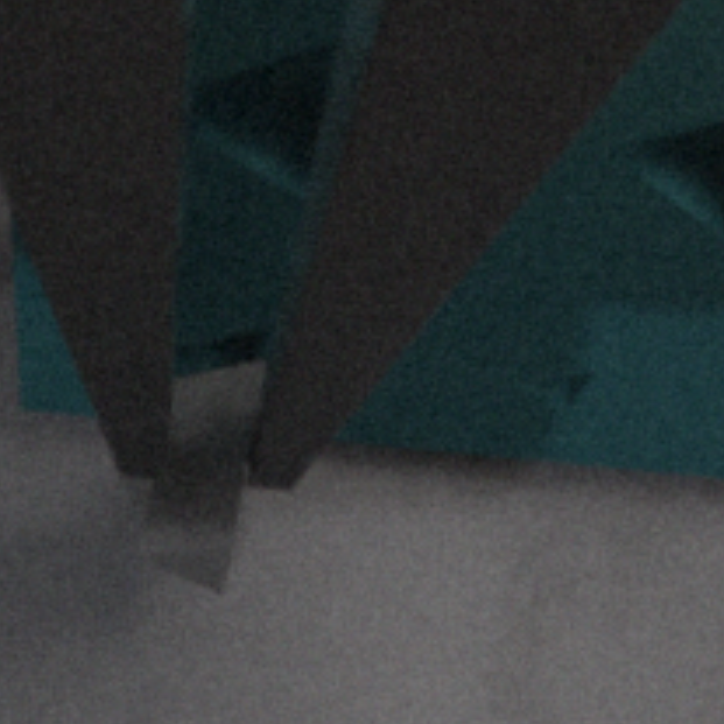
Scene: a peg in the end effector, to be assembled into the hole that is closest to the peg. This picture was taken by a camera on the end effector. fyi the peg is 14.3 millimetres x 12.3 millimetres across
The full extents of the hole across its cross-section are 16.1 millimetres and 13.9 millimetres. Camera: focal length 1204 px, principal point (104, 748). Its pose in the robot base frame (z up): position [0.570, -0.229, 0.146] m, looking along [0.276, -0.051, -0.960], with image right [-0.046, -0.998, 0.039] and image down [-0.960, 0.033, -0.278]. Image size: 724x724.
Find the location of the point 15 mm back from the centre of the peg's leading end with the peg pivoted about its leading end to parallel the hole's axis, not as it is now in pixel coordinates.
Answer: (225, 482)

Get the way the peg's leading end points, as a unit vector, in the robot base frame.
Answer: [0.97, -0.24, -0.06]

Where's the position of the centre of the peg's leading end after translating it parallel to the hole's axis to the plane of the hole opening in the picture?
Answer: (234, 342)

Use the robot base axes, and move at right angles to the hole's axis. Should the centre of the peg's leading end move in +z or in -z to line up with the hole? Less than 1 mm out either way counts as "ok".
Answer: -z

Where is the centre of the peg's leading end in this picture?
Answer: (231, 388)

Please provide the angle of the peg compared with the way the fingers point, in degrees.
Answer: 76 degrees

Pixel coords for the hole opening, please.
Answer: (228, 357)

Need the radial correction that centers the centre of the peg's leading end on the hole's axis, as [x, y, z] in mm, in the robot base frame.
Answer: [0.1, 0.4, -3.8]

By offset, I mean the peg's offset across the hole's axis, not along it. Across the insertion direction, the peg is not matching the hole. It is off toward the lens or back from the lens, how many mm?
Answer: Toward the lens, 3.7 mm.

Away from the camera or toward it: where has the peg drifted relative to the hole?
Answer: Toward it

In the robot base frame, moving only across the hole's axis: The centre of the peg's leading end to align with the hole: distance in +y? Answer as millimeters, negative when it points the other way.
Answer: 0.4

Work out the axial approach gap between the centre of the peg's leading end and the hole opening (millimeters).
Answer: 7.6 mm

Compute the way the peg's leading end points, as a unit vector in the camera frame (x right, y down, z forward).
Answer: [0.19, -0.92, 0.34]

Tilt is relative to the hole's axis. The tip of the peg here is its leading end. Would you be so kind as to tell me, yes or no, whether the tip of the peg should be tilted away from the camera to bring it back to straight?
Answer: No

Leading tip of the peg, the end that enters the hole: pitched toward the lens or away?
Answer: Away

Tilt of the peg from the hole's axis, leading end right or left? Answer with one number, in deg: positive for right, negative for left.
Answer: 6

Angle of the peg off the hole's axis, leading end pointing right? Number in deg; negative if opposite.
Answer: 6
